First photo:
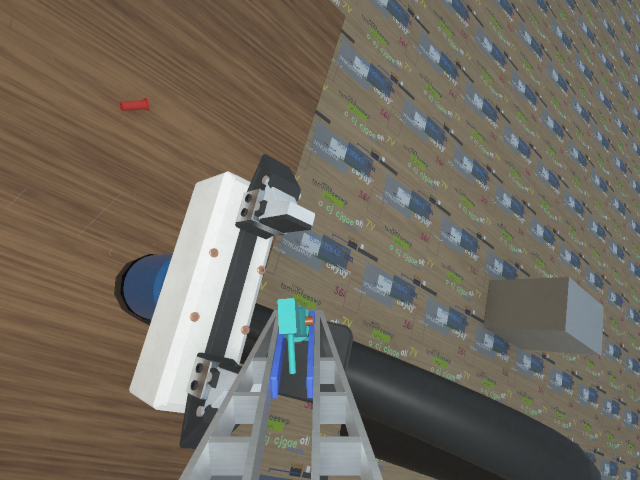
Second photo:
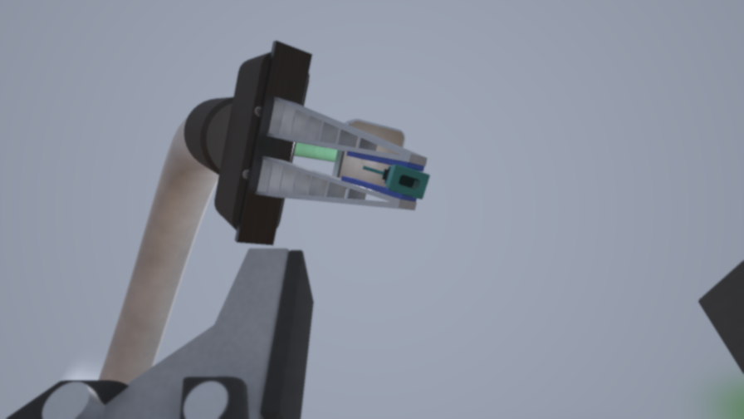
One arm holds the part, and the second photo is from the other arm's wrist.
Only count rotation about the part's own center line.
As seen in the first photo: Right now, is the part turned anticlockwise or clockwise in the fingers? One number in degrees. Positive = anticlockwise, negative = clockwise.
3.9
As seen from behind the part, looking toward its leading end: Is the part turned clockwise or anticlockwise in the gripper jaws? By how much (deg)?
anticlockwise, 3.9 degrees
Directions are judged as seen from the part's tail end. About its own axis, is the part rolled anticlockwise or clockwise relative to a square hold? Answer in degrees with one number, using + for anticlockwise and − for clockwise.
3.9
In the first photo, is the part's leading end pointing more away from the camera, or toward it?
away
